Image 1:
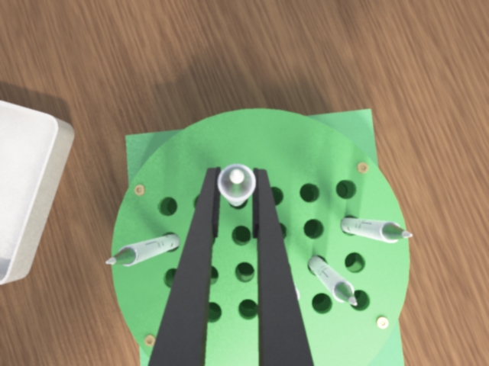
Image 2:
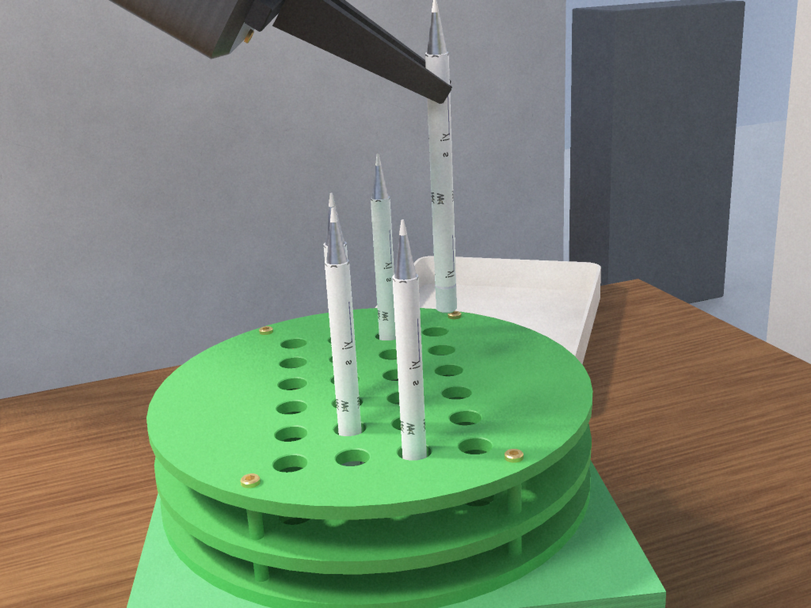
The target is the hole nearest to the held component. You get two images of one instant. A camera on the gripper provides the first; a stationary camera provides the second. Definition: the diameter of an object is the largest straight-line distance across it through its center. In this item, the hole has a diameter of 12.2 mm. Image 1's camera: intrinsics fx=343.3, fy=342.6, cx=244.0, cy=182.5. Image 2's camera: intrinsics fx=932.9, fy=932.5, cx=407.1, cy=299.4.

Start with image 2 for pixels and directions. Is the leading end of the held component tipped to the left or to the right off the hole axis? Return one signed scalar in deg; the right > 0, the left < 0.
0
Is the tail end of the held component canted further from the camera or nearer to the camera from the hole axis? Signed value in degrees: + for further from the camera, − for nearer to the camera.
-5
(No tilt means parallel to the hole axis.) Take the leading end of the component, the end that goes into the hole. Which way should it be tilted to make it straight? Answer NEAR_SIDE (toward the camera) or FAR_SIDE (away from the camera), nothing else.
NEAR_SIDE
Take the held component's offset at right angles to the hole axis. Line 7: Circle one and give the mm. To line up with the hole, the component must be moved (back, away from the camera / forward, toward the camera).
Back, away from the camera, 1.3 mm
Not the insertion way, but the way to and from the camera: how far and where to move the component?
1.3 mm farther from the camera
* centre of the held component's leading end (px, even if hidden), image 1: [236, 197]
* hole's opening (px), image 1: [237, 199]
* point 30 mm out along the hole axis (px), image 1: [233, 197]
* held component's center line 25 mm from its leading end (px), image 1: [236, 195]
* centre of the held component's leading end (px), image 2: [446, 310]
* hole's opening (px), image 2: [448, 369]
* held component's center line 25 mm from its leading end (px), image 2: [444, 254]
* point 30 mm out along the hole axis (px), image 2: [446, 304]
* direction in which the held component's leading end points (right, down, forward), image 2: [0.05, 0.91, 0.42]
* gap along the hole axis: 27.9 mm
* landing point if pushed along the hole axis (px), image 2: [448, 371]
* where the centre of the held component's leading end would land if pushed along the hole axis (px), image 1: [239, 199]
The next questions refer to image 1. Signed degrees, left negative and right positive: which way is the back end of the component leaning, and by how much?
+5°
